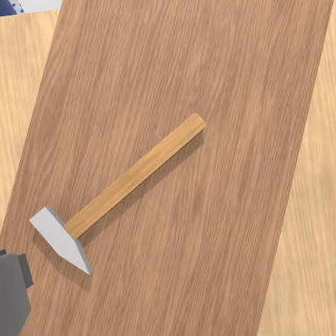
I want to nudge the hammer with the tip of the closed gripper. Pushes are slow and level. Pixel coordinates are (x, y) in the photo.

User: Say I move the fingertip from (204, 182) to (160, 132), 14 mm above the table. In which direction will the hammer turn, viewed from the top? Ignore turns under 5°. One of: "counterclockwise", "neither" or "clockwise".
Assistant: counterclockwise
